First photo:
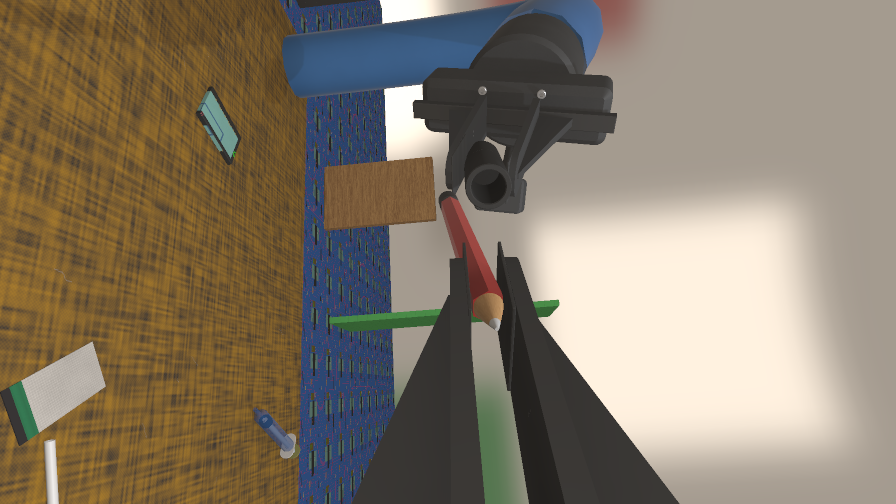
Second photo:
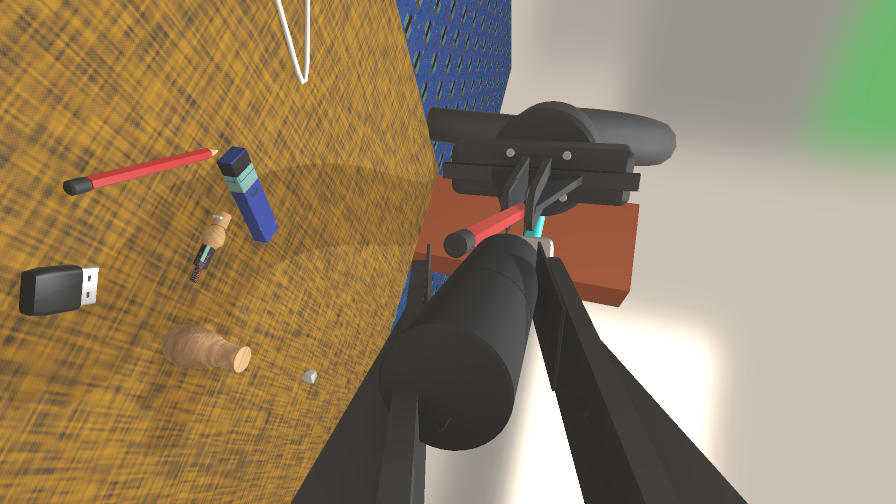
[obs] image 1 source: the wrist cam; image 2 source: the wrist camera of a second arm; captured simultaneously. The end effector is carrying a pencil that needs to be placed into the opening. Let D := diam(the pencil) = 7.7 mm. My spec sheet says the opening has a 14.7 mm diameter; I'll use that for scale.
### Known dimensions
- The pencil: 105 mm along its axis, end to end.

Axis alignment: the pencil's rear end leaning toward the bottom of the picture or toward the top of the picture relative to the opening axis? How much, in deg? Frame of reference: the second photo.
Down, 1.5°
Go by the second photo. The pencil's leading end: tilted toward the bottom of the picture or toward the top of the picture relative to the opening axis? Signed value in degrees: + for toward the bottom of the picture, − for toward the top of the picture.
-1.5
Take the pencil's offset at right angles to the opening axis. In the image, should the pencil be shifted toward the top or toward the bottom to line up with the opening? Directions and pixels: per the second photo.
Toward the bottom
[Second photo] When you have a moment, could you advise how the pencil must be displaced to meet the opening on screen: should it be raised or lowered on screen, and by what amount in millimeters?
Lowered, 2.8 mm
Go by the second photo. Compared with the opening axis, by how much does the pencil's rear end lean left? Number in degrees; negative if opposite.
-6.6
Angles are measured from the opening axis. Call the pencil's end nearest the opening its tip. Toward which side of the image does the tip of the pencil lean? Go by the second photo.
Left
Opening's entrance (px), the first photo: [488, 187]
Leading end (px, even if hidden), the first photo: [447, 199]
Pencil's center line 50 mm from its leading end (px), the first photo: [462, 239]
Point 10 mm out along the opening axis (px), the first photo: [489, 193]
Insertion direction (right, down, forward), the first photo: [0.02, -0.37, 0.93]
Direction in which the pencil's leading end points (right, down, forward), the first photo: [-0.09, -0.35, 0.93]
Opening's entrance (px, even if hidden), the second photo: [505, 268]
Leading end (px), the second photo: [454, 246]
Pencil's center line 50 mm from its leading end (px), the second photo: [497, 222]
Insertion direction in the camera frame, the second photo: [-0.25, 0.23, -0.94]
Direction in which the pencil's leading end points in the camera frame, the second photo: [-0.36, 0.20, -0.91]
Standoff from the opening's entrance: 11.3 mm
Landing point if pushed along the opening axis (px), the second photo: [444, 255]
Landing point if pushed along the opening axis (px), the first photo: [448, 192]
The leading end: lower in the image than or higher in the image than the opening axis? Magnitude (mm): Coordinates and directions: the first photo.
Lower, 2.4 mm
